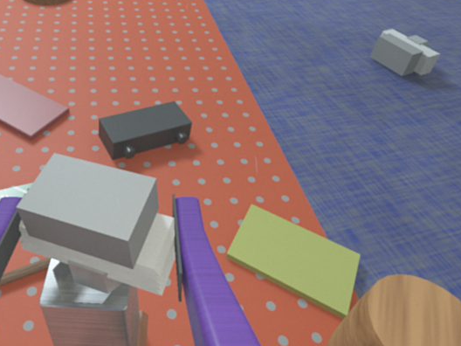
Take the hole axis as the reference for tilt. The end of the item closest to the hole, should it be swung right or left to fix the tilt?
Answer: It should be swung left.

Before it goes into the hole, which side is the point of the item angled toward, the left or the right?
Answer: It's angled toward the right.

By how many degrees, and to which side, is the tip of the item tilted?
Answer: 3° to the right

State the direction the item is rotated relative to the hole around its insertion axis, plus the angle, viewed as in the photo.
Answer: clockwise, 17°

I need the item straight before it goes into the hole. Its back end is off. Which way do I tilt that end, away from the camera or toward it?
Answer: Away from the camera.

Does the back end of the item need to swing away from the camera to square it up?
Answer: Yes

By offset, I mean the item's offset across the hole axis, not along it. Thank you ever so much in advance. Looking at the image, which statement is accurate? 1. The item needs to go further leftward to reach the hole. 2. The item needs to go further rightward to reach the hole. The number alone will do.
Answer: 1

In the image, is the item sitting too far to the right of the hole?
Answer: Yes

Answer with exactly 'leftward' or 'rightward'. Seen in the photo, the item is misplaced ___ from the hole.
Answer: rightward
